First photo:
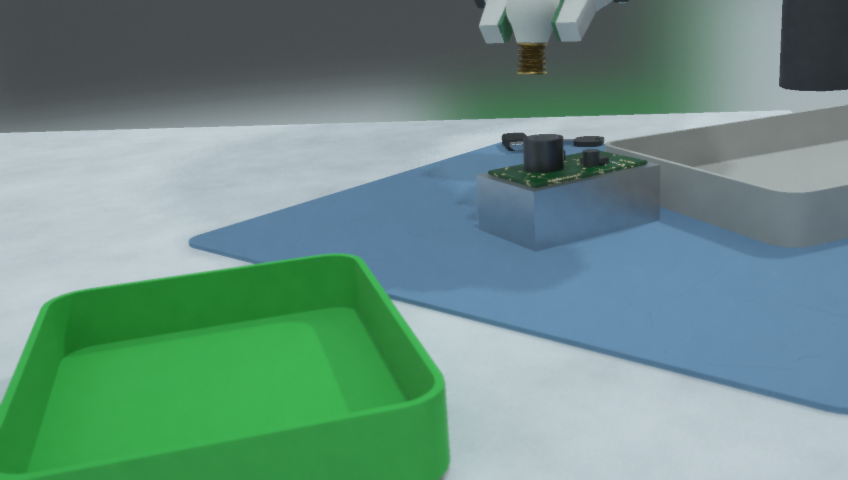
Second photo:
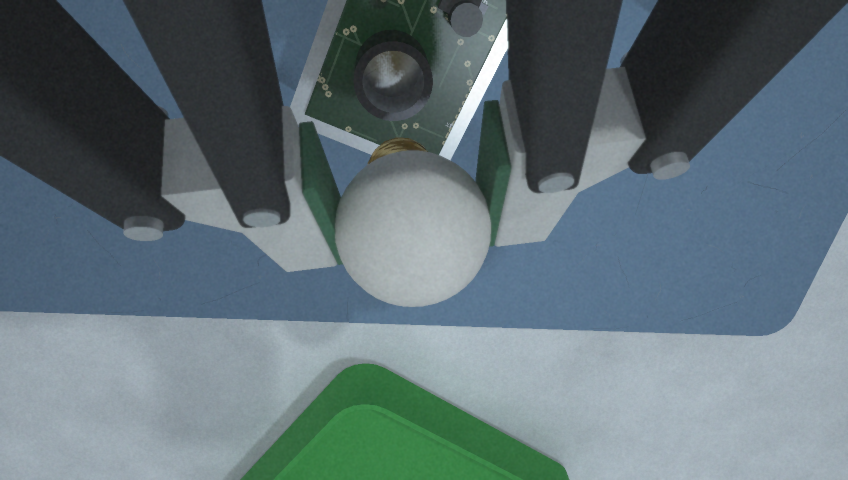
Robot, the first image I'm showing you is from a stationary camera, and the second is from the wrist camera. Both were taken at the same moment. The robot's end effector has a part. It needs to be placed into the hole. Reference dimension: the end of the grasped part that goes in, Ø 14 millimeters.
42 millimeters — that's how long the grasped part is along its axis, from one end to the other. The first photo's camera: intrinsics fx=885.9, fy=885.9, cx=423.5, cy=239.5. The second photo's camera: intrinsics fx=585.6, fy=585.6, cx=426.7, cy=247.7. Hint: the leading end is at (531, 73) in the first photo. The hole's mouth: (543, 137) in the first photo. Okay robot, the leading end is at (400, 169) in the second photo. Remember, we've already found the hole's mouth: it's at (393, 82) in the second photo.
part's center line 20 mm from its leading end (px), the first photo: (532, 28)
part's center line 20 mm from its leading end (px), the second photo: (408, 206)
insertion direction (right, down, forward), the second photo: [-0.08, -0.50, 0.86]
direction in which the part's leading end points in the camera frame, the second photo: [-0.11, -0.44, 0.89]
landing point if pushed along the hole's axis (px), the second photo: (395, 121)
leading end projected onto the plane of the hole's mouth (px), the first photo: (533, 141)
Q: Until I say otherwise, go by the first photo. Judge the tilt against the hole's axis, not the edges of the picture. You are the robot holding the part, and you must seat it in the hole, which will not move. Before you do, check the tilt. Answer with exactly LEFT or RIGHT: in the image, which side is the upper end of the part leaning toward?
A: RIGHT
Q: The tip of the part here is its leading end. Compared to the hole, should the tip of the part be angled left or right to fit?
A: Right.
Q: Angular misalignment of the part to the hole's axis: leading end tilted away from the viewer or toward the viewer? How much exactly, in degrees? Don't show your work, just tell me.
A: toward, 3 degrees
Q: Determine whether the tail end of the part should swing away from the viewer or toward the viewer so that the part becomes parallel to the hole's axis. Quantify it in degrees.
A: toward, 3 degrees
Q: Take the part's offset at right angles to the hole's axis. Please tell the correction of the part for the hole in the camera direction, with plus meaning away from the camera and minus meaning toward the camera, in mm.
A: +8.5 mm
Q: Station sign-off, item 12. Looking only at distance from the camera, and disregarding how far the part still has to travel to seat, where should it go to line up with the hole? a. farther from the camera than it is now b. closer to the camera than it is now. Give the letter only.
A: a
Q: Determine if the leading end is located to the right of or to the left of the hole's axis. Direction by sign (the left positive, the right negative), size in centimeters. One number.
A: 0.44
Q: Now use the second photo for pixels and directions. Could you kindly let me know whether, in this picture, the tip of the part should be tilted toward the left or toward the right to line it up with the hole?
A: The tip should be tilted toward the right.
